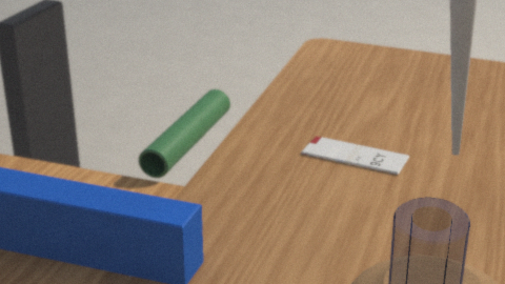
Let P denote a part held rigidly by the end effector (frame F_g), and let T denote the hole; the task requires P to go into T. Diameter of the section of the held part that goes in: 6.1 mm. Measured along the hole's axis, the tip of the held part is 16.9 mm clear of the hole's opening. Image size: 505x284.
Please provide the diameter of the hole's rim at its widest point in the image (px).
41 px
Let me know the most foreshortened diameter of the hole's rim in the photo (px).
24 px
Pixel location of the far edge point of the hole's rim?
(433, 206)
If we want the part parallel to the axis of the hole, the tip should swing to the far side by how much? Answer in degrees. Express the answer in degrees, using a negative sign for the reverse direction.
5
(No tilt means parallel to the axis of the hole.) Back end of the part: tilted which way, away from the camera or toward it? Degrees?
Away from the camera, 5°
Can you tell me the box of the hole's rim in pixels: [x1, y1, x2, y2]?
[411, 206, 452, 231]
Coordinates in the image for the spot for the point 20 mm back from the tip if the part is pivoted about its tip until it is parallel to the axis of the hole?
(468, 41)
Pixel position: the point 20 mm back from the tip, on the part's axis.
(461, 36)
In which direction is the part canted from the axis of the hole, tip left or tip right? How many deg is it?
right, 3°
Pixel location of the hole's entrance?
(432, 218)
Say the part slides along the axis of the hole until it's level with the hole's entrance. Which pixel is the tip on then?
(445, 235)
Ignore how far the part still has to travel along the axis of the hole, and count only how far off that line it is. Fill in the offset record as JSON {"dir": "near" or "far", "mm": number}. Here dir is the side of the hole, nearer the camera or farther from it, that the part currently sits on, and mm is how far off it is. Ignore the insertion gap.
{"dir": "near", "mm": 4.4}
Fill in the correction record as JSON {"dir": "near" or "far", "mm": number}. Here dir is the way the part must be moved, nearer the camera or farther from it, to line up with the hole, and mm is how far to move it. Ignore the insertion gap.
{"dir": "far", "mm": 4.4}
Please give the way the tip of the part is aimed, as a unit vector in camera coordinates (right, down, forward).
[0.00, 0.90, 0.44]
